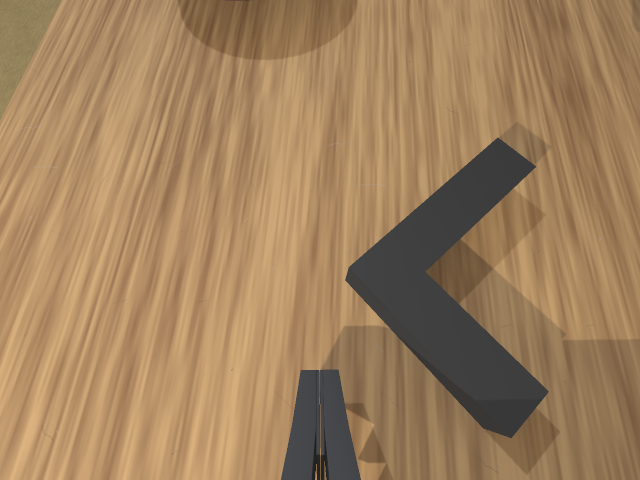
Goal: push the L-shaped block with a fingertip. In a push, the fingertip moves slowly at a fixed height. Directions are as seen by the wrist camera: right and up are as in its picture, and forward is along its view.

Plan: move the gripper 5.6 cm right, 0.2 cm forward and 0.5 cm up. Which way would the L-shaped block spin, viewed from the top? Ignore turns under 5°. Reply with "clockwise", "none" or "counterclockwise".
counterclockwise
